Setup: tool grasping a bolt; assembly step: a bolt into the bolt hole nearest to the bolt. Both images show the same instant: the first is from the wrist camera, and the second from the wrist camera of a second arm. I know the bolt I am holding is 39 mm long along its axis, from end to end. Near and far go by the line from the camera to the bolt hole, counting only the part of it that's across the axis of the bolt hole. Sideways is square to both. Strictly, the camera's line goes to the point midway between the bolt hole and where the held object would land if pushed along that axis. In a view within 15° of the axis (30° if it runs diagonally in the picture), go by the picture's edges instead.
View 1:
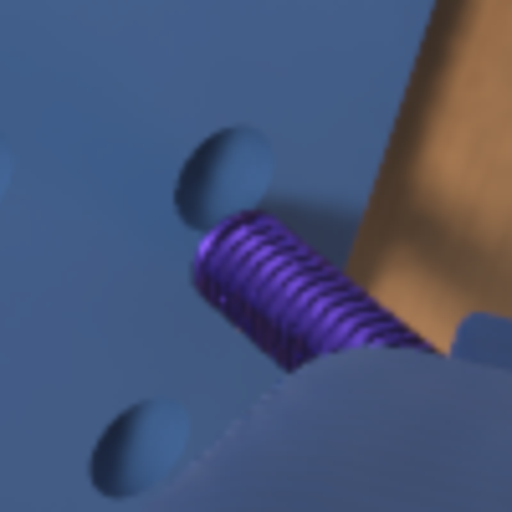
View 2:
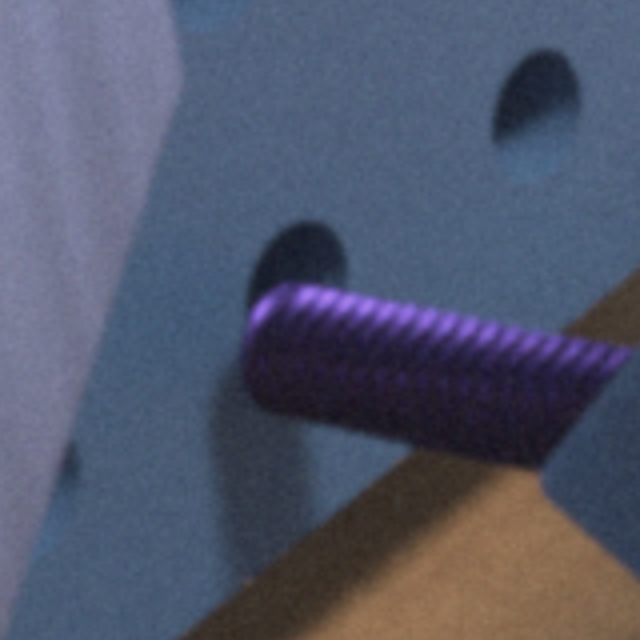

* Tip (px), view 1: (236, 255)
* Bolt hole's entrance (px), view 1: (225, 179)
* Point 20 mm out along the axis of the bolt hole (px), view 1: (460, 354)
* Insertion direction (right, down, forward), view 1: [-0.70, -0.37, 0.61]
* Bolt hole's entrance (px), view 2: (297, 291)
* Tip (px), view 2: (284, 348)
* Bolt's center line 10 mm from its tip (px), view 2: (454, 385)
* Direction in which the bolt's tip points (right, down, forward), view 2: [-0.83, -0.11, 0.55]
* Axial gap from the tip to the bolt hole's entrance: 2 mm
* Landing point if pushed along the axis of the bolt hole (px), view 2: (245, 337)
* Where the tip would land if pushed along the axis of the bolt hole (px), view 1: (211, 236)

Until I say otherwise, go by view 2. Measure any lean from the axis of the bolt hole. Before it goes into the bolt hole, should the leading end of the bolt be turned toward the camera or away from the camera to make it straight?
toward

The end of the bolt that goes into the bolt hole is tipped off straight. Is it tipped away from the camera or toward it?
away

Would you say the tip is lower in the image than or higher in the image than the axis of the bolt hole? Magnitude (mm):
3 mm lower

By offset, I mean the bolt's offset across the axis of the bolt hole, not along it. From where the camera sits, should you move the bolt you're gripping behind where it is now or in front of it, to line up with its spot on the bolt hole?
Behind

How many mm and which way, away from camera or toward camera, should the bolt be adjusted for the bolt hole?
2 mm away from the camera.

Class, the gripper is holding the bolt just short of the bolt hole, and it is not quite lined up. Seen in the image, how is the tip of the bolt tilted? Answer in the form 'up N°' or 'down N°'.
down 3°

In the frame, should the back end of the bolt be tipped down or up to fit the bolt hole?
down

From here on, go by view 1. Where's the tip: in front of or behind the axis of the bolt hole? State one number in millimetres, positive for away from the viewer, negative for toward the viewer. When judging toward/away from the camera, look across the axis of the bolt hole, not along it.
+2

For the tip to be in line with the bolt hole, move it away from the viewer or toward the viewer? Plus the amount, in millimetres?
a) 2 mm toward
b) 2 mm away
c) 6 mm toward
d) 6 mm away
a
